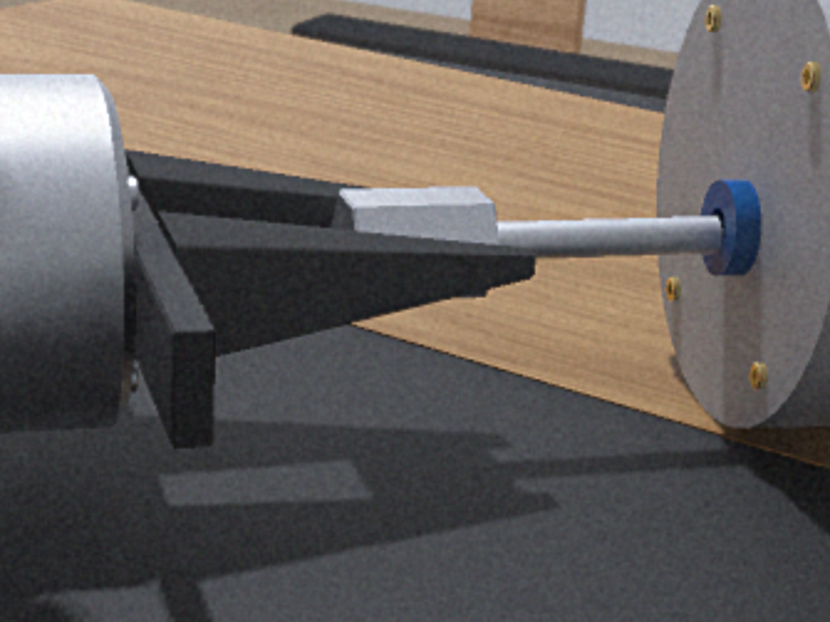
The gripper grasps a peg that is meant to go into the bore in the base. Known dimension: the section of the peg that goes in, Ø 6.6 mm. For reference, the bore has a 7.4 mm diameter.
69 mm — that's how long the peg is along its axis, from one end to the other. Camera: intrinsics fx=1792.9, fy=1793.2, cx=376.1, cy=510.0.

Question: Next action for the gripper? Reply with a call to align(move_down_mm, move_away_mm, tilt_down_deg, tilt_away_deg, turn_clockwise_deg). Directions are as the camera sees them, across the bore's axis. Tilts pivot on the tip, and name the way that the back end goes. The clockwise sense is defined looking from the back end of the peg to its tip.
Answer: align(-1.2, -0.4, -2, 4, 0)
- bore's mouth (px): (717, 228)
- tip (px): (713, 234)
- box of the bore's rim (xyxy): [709, 207, 725, 248]
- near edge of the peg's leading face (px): (722, 234)
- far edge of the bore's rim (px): (709, 228)
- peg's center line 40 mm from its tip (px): (504, 241)
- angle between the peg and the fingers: 0 degrees
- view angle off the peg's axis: 64 degrees
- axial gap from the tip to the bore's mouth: 0.4 mm
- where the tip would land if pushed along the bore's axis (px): (716, 234)
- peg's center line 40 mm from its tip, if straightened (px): (499, 233)
